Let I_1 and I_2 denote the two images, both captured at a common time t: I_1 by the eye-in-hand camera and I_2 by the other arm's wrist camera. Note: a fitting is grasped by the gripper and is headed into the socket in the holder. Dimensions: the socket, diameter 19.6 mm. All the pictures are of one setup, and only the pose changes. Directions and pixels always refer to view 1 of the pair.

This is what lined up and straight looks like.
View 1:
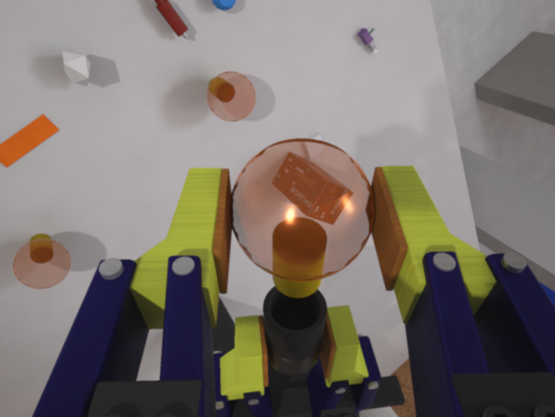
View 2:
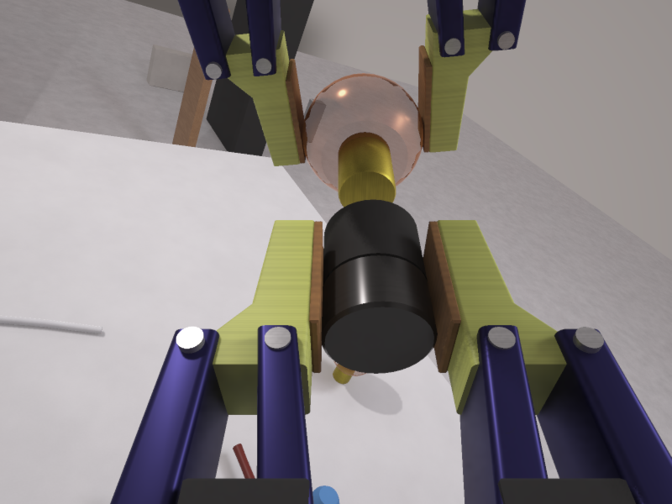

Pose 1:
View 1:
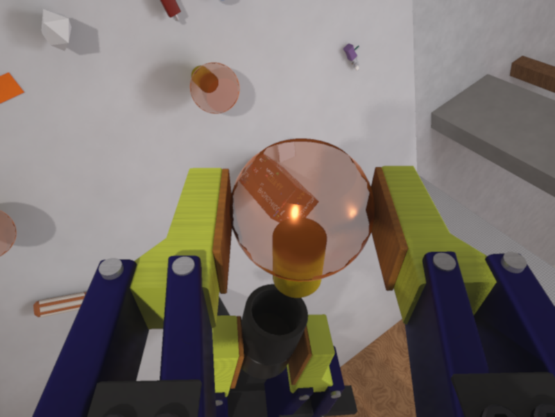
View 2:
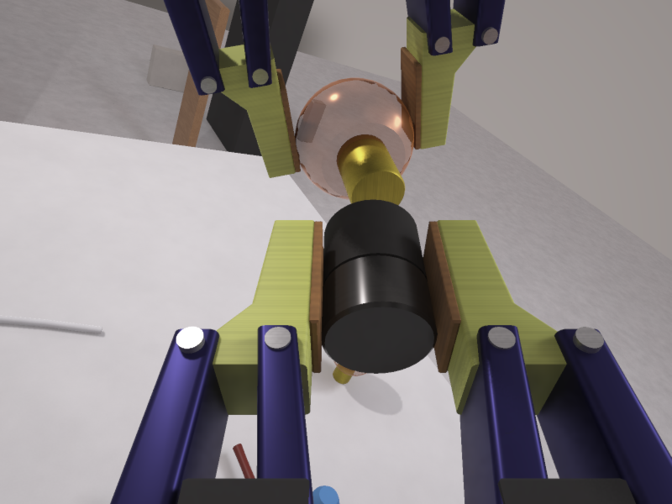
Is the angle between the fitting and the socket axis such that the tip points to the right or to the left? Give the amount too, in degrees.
right, 10°
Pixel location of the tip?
[296, 277]
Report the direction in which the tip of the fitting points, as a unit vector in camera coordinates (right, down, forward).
[0.00, 0.71, 0.70]

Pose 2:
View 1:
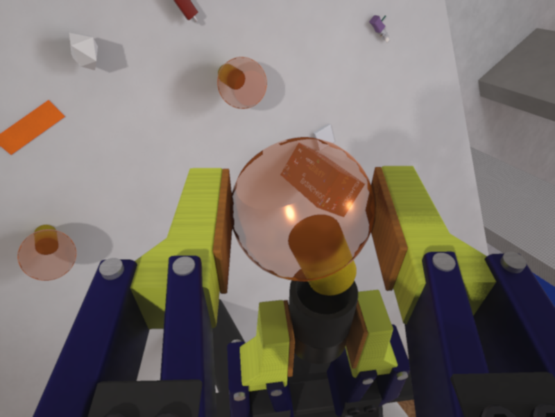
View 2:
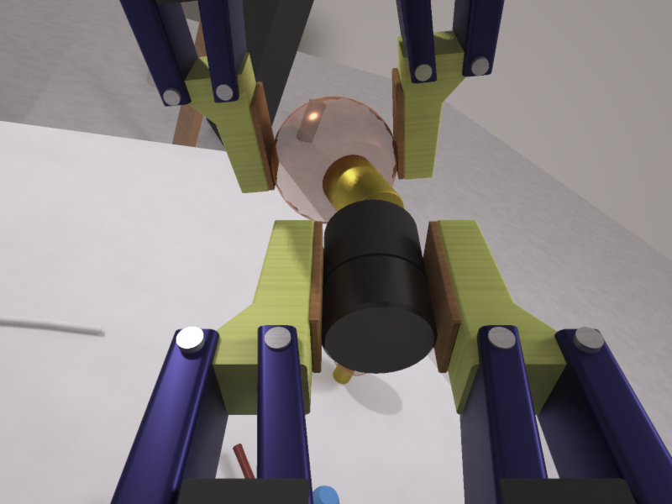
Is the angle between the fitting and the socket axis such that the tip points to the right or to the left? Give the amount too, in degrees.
right, 21°
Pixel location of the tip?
[332, 274]
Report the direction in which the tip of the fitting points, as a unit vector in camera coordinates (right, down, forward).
[0.36, 0.67, 0.65]
